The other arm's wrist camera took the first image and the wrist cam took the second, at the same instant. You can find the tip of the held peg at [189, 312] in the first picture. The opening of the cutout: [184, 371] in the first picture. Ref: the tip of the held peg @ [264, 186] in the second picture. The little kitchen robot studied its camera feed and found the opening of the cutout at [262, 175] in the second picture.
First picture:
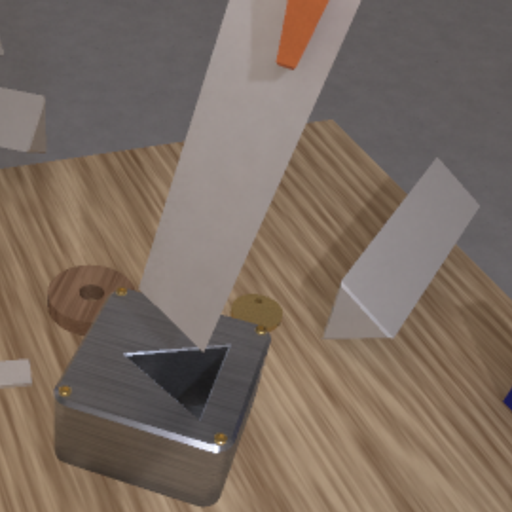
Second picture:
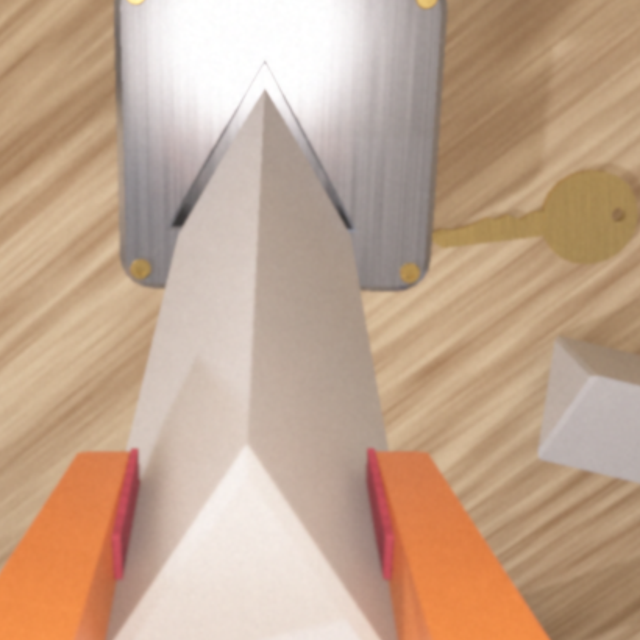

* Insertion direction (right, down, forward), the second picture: [0.00, -0.30, 0.95]
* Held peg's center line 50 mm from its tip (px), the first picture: [231, 207]
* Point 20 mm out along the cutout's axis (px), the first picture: [190, 335]
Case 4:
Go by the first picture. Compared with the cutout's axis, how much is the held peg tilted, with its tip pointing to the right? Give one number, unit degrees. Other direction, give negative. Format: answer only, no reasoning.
-9.3
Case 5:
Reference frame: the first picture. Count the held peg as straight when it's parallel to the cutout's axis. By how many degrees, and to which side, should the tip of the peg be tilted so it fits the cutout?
9.3° to the right
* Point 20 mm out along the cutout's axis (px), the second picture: [263, 187]
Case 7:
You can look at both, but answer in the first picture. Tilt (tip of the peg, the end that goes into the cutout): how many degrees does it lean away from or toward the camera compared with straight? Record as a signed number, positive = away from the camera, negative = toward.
2.9°
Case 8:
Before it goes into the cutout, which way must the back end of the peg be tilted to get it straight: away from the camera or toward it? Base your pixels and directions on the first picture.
The back end must be tilted 2.9° away from the camera.
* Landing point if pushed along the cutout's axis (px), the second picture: [263, 167]
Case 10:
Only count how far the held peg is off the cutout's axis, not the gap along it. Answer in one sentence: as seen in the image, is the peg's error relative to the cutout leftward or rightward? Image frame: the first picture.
Its error is leftward.
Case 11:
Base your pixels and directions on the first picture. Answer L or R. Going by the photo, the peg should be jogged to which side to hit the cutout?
R
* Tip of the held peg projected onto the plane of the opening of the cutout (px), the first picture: [180, 370]
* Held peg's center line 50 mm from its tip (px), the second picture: [261, 278]
